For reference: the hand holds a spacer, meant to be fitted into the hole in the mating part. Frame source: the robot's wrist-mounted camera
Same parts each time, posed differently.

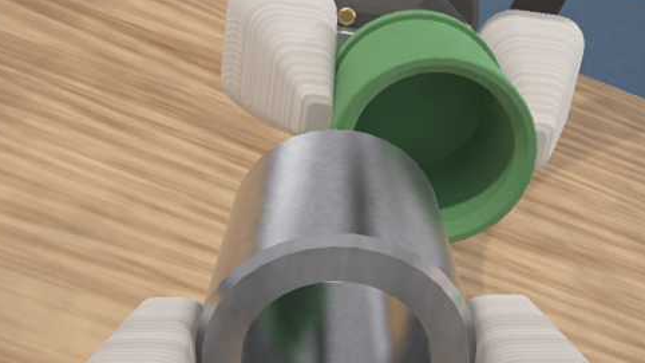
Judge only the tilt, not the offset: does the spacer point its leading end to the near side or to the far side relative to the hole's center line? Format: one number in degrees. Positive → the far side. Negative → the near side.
-1.6
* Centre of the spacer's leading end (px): (335, 224)

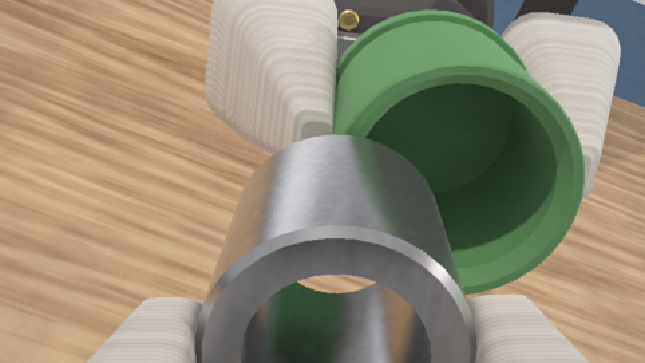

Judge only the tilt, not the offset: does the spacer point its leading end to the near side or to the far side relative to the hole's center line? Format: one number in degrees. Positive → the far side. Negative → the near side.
1.0
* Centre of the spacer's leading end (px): (336, 232)

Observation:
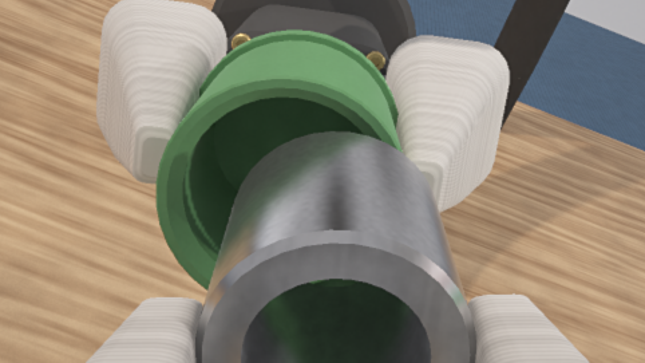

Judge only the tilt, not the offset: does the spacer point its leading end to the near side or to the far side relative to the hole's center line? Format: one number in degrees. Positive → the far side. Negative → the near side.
-4.9
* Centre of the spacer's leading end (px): (335, 227)

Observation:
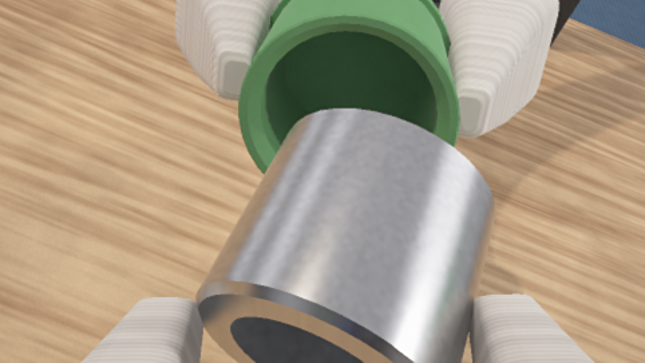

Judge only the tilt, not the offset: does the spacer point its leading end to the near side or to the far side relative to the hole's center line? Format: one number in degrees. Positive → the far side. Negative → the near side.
-24.4
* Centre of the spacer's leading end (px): (384, 186)

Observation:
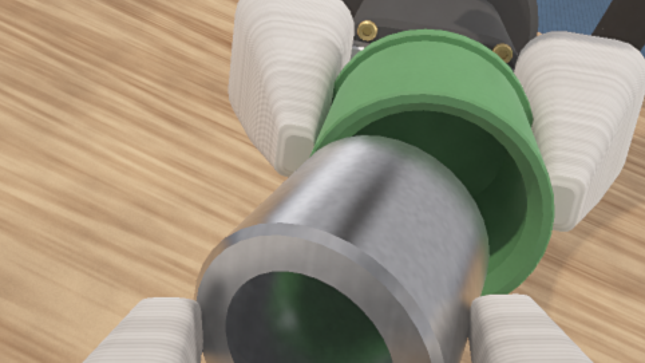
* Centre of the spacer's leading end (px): (382, 234)

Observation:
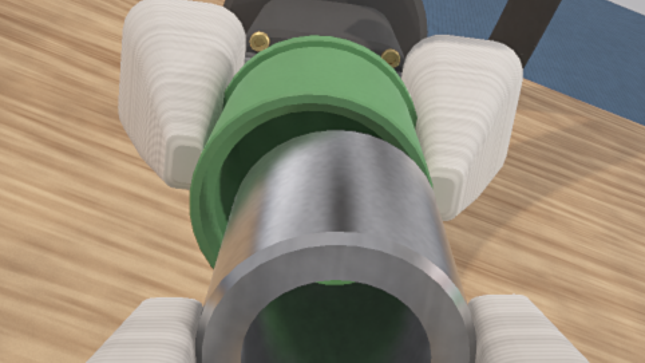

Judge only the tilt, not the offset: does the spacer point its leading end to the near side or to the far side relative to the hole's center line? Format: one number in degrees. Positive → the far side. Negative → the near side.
-2.9
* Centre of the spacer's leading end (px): (335, 225)

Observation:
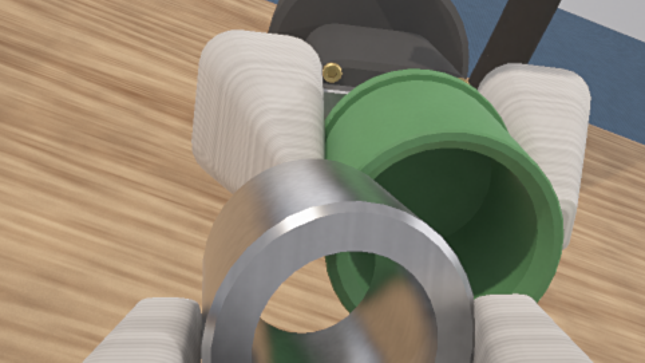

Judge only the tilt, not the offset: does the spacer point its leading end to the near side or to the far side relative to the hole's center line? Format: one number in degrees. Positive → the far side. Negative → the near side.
9.6
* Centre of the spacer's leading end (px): (308, 262)

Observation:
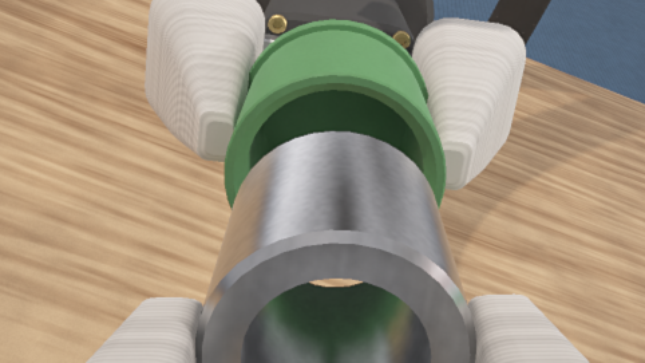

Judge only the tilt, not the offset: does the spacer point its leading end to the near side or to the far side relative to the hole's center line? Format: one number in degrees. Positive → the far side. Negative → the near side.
0.0
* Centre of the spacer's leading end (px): (335, 227)
